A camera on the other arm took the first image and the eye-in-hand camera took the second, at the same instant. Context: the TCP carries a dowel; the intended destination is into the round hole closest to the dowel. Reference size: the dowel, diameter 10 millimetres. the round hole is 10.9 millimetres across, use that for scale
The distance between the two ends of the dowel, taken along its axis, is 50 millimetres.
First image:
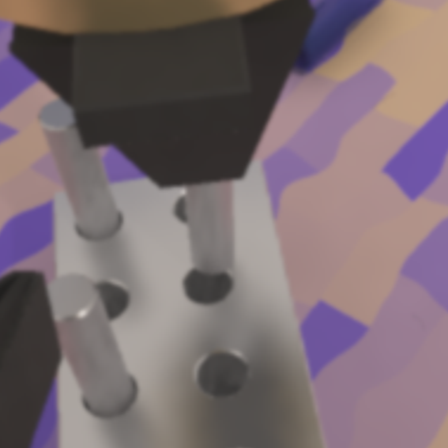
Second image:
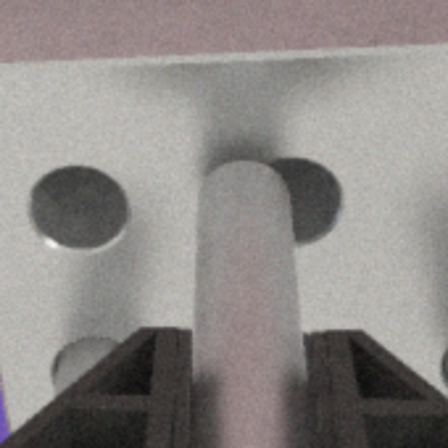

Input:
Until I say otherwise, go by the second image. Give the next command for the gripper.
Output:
Tilt the dowel's tail end 4 degrees farther from the camera, pivoting on its tip. Shift the dowel 5.1 mm right and 2.1 mm farther from the camera. Then slide it straight in.
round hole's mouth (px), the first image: (208, 283)
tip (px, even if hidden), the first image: (212, 258)
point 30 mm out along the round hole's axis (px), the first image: (190, 194)
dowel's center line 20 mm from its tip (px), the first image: (209, 198)
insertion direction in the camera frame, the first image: [0.05, 0.59, 0.81]
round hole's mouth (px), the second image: (290, 203)
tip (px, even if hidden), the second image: (243, 200)
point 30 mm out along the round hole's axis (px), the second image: (302, 375)
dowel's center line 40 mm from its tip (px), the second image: (250, 424)
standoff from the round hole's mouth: 2.3 mm
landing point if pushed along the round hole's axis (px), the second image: (243, 189)
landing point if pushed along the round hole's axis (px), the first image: (214, 264)
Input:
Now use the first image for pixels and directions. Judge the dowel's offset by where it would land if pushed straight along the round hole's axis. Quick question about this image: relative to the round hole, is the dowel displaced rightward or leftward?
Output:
It's displaced rightward.
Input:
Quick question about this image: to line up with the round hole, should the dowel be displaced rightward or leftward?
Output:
It should be displaced leftward.
